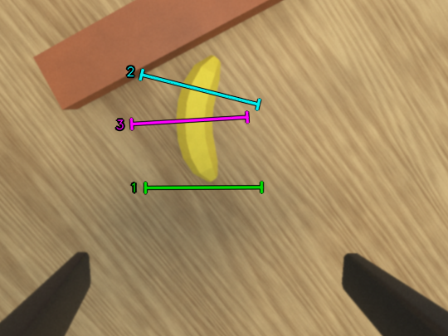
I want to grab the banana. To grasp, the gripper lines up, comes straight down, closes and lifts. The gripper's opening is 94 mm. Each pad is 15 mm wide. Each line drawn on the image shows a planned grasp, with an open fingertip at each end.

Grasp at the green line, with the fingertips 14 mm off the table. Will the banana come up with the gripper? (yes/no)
no
